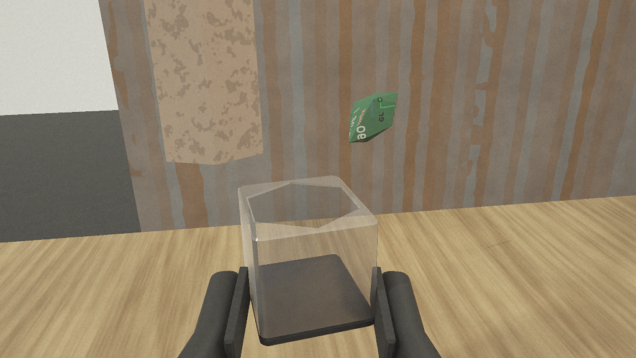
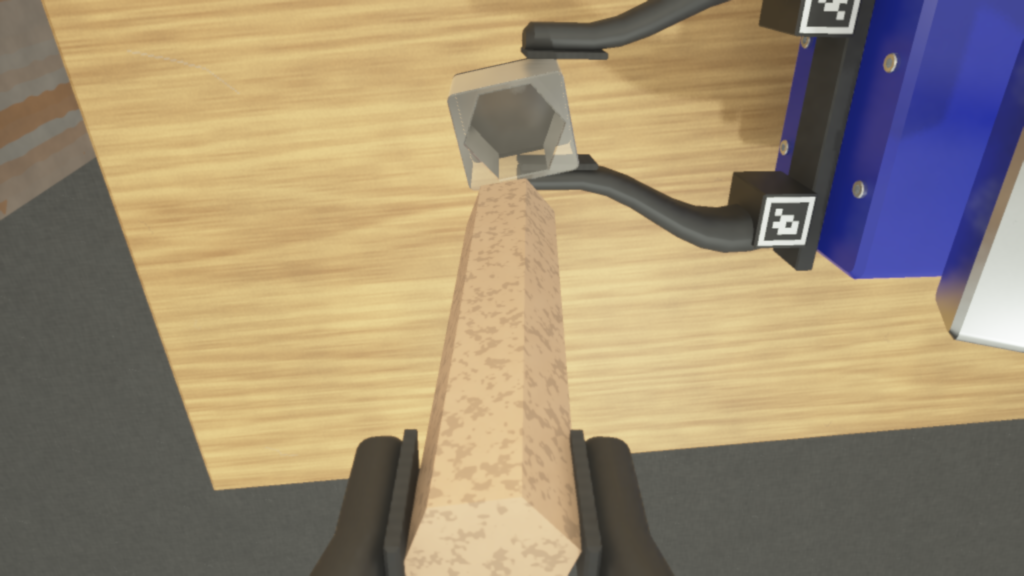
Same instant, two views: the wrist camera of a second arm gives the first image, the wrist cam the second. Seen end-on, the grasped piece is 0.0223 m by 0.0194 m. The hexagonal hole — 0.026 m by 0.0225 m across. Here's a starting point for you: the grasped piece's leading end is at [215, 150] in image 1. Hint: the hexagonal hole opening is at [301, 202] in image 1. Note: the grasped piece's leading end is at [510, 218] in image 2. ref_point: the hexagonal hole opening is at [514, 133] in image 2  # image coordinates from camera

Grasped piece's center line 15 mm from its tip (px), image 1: [208, 79]
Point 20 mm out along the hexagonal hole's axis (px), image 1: [298, 113]
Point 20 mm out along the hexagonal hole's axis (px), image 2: [516, 157]
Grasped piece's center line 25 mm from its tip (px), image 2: [507, 262]
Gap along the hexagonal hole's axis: 12.3 mm
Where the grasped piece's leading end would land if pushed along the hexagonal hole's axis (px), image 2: [509, 200]
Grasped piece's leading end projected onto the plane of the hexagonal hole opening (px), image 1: [221, 203]

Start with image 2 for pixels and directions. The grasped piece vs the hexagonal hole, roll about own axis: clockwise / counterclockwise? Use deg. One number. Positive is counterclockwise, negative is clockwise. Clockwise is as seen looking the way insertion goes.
-2

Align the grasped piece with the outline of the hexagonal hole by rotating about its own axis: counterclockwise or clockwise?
Counterclockwise

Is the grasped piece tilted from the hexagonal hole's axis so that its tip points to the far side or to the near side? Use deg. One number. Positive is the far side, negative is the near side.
0

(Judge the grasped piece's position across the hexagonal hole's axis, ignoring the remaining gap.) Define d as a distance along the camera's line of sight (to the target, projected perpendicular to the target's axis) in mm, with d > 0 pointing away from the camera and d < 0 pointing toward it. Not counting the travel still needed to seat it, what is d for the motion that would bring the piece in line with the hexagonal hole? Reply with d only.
-17.9

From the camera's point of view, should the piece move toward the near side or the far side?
Toward the near side.
